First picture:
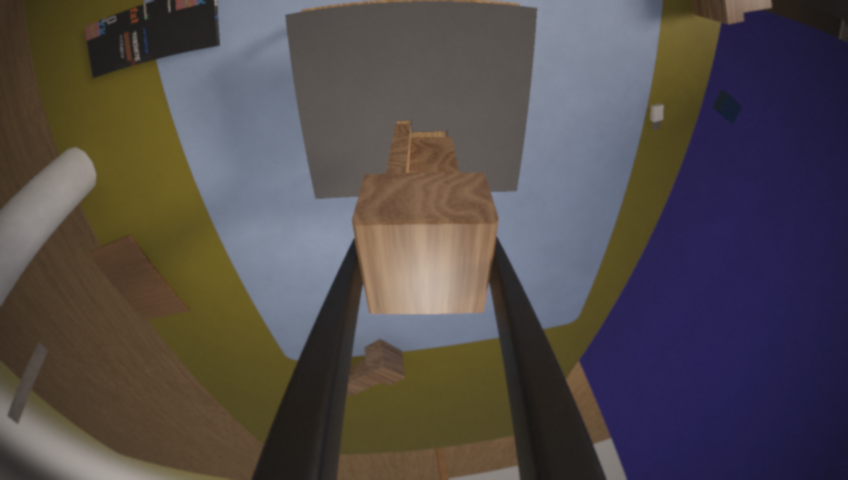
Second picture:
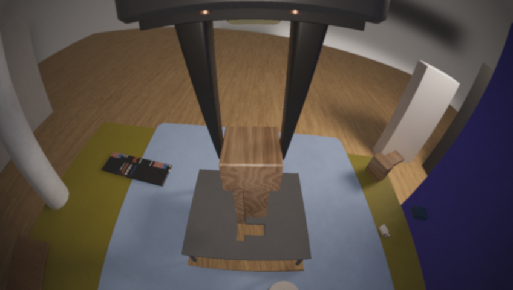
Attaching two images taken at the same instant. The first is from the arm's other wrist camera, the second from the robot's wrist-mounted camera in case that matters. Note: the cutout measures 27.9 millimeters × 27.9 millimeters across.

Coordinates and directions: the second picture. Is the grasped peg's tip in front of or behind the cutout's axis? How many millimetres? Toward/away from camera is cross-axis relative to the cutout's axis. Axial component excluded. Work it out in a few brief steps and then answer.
The second picture: tip at (252, 211), cutout at (250, 229)
The first picture: tip at (424, 148), cutout at (421, 143)
Let g be the gap along the axis, d the offset away from the second picture's camera, and s the offset to the right in the second picture
s ≈ -0.2 mm
In the second picture it looks 17.7 mm out along the axis: 0.42 g + 0.91 d = 17.7
In the first picture it looks 3.0 mm out along the axis: 0.39 g - 0.91 d + 0.13 s = 3.0
Solving: g = 25.6 mm, d = 7.6 mm
Answer: behind, 7.6 mm
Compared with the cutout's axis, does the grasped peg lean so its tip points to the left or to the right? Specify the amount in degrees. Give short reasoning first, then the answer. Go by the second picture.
Tip at (252, 211)
50 mm back along its center line: (251, 180)
If it were straight, that would be at (254, 180)
The difference has a component of 2.8 px to the left
At about 1.27 px/mm, that's 2.8 / 1.27 = 2.2 mm
Its back end leans asin(2.2 / 50) = 3° that way, so its tip points to the right
Answer: right, 3 degrees
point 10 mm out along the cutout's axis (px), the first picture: (422, 150)
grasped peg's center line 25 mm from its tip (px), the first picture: (424, 171)
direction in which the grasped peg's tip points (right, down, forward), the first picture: [0.00, -0.63, 0.78]
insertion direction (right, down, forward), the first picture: [-0.05, -0.63, 0.78]
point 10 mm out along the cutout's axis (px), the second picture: (251, 225)
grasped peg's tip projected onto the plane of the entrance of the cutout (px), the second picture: (251, 222)
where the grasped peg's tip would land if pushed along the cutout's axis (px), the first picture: (422, 131)
